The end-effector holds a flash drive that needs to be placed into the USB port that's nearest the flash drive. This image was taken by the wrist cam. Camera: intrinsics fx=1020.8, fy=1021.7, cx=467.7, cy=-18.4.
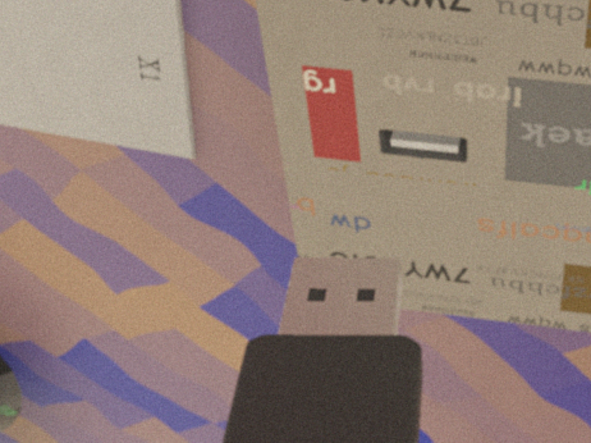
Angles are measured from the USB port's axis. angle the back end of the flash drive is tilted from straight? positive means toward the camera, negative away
+9°

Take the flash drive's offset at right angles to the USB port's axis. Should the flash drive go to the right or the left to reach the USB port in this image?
The right

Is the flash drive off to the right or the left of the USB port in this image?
The left

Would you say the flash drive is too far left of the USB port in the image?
Yes

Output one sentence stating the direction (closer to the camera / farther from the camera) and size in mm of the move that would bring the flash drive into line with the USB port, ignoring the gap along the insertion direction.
Move it 8.7 mm farther from the camera.

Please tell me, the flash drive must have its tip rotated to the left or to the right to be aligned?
To the right.

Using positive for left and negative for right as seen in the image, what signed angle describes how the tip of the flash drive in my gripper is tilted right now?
6°

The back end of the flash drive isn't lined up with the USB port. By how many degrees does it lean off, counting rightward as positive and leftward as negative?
+6°
